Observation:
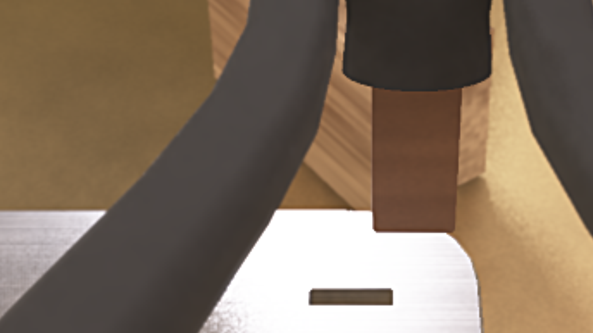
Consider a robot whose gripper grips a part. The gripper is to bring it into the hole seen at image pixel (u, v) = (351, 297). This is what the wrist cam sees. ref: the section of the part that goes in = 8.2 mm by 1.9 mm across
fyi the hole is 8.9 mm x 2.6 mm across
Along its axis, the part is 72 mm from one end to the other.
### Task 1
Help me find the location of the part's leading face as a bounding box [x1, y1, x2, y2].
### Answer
[374, 220, 453, 232]
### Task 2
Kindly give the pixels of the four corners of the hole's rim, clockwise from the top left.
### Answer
(308, 288), (393, 288), (394, 306), (307, 306)
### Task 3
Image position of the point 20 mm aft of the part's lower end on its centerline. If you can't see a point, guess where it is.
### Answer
(417, 60)
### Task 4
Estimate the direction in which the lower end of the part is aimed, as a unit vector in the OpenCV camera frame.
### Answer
[-0.02, 0.82, 0.57]
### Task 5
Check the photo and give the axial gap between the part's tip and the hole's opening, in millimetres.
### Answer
10.1 mm
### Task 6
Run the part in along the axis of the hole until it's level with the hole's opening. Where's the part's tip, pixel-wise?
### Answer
(411, 299)
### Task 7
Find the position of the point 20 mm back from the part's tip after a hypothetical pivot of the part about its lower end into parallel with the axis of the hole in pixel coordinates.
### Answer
(417, 60)
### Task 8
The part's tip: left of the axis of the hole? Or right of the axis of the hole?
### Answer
Right
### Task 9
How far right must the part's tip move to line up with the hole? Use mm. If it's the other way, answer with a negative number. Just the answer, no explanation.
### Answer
-6.3
